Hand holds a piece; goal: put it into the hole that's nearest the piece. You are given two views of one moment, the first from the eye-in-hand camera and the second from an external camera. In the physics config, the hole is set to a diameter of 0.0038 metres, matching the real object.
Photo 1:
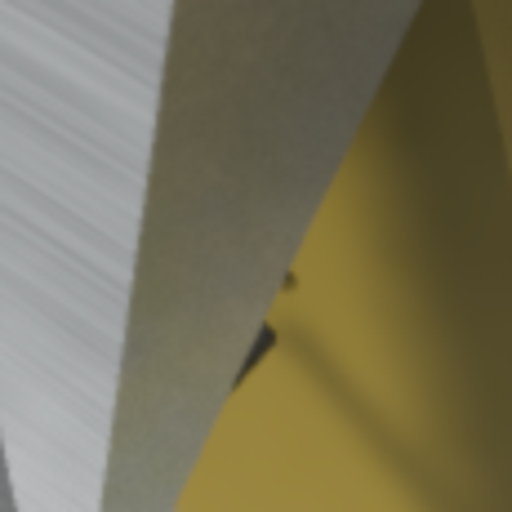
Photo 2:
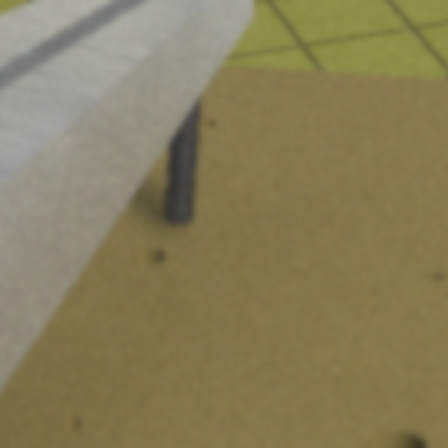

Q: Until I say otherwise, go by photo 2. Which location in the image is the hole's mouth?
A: (148, 256)
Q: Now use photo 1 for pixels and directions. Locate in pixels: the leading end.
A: (263, 327)
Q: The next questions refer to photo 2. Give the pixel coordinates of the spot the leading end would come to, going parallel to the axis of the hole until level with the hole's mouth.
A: (179, 233)
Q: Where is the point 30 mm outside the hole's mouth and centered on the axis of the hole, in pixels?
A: (133, 6)
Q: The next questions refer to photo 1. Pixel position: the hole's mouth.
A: (280, 276)
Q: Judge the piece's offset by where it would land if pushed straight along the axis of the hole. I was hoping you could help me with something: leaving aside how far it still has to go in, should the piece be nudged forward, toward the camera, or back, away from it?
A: forward
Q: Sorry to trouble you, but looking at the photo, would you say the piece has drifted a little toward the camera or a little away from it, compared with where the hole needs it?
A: away
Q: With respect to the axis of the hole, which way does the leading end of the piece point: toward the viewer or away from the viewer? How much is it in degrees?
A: Can't tell exactly from this view: probably between 18° toward and 11° away. A closer look or another angle would help.
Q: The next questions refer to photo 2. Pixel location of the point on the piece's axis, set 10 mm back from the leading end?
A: (183, 135)
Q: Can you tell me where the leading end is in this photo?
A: (178, 221)
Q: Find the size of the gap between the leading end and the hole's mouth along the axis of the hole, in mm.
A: 1.5 mm
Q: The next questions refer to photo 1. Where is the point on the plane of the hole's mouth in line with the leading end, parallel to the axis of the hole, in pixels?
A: (275, 315)
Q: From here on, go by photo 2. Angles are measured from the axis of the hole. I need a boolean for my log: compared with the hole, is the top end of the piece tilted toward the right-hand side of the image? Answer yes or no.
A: yes
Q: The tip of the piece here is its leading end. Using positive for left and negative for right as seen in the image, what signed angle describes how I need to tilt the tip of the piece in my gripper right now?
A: -6°
